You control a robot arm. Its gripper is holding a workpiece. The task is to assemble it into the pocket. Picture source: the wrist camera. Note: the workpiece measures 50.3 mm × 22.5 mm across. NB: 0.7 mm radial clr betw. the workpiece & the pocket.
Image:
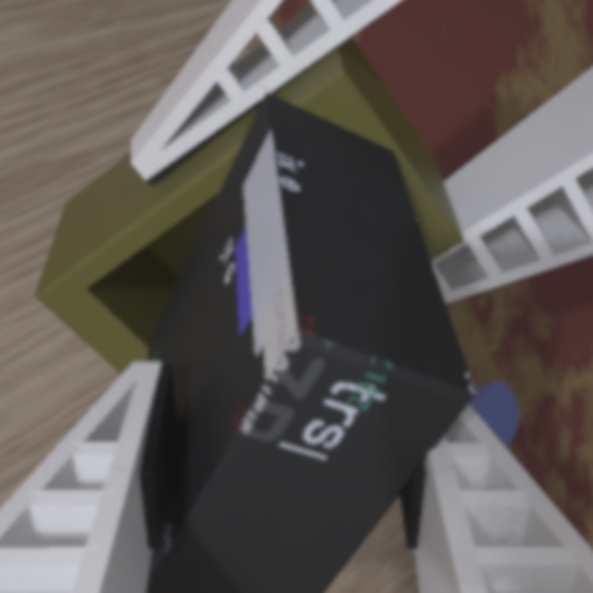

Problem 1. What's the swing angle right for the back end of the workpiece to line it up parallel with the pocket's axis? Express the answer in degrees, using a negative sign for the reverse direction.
-2

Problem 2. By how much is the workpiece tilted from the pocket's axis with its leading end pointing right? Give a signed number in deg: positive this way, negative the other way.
-2

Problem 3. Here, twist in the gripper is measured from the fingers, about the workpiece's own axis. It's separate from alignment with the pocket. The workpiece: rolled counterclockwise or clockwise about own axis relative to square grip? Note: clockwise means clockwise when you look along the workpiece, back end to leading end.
clockwise

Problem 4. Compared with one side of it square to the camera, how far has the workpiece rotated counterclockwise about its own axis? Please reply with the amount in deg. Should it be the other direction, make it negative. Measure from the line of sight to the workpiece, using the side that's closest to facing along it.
-30

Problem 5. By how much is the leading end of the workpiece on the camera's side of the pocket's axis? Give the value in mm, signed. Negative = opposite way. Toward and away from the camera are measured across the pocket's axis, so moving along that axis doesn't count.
3.8

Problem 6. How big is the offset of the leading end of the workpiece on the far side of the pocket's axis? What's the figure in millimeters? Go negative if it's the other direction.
-3.8

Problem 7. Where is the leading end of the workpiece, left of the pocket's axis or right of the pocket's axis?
right

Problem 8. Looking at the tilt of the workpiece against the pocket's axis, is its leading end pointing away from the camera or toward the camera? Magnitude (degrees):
toward, 2 degrees

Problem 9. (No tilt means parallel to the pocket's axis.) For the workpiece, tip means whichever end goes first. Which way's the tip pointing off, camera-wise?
Toward the camera.

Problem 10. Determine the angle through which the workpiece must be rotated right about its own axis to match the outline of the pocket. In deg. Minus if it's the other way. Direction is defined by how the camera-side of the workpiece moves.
27

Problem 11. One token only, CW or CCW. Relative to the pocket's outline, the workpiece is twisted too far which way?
CCW

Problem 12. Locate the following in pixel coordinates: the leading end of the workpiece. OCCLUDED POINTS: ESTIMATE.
x=263, y=247

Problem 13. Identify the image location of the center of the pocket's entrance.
x=242, y=257

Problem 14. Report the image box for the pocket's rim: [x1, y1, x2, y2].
[85, 117, 401, 374]

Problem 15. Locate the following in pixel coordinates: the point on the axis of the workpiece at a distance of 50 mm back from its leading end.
x=282, y=446

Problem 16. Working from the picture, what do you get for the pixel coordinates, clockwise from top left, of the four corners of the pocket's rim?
x=85, y=288, x=321, y=117, x=401, y=225, x=175, y=374

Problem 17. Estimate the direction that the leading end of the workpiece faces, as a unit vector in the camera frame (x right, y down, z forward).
[-0.11, -0.66, 0.74]

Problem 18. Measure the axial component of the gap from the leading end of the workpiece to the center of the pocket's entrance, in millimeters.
3.3 mm

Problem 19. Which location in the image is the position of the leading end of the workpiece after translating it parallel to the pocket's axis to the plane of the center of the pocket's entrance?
x=263, y=238

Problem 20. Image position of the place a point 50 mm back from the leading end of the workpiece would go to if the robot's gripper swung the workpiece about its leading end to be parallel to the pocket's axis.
x=268, y=434
